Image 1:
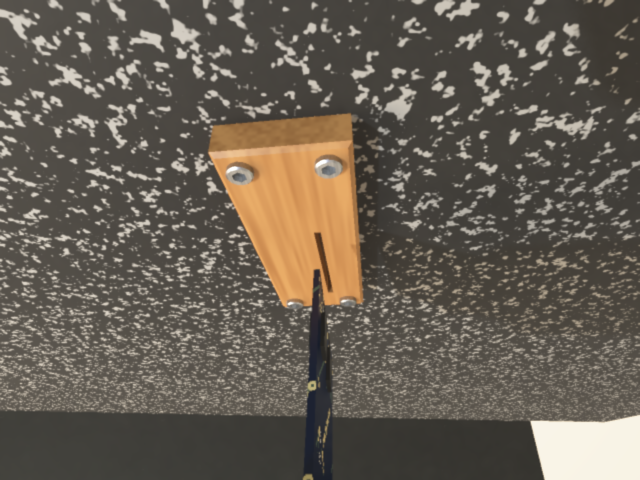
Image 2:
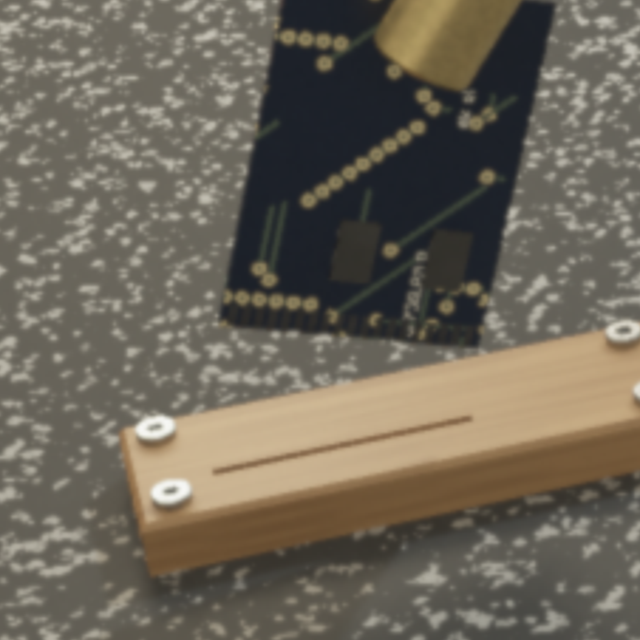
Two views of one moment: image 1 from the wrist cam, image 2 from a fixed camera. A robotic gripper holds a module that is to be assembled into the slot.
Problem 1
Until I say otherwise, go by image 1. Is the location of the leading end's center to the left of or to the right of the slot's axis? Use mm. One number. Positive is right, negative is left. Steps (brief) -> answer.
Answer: Leading end at (324, 319), slot at (324, 266)
Gap along the axis ≈ 18.6 mm
Pushed straight in, it lands at (323, 261)
Its miss has a component of 1.2 px left
Scale that way ≈ 3.24 px/mm
Offset = 1.2 / 3.24 = 0.4 mm
=> -0.4
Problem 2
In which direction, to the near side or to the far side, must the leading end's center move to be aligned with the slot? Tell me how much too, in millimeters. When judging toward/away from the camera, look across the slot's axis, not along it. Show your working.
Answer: Image 1: leading end at (324, 319), slot at (324, 266)
Image 2: leading end at (349, 336), slot at (343, 445)
Let g be the gap along the axis, d the offset away from image 1's camera, and s the offset to the right in image 1
s ≈ -0.4 mm
In image 1 it looks 14.9 mm out along the axis: 0.89 g + 0.46 d = 14.9
In image 2 it looks 3.5 mm across the axis (right is positive): -1.0 d - 0.02 s = 3.5
Solving: g = 18.5 mm, d = -3.5 mm
=> 3.5 mm to the far side
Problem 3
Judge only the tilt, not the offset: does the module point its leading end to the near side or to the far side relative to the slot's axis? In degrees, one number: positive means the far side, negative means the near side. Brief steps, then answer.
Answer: If it were straight, the module would be seen about 69° from end-on
It's seen about 51° from end-on
Its tail end leans 69 - 51 = 18° to the near side, so its leading end points to the far side
=> +18
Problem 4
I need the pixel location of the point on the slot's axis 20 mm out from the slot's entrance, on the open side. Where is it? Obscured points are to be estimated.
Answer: (325, 328)
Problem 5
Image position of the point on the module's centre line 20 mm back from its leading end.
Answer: (322, 383)
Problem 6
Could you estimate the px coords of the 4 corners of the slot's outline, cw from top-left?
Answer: (313, 232), (320, 232), (333, 292), (328, 292)
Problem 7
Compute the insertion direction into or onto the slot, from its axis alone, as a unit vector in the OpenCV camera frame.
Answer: [0.00, -0.86, 0.52]
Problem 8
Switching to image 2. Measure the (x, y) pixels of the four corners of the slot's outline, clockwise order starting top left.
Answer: (211, 469), (471, 414), (473, 420), (213, 475)
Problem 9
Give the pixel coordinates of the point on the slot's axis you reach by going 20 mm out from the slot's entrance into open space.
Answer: (324, 332)
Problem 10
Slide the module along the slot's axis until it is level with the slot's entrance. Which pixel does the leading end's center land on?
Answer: (366, 440)
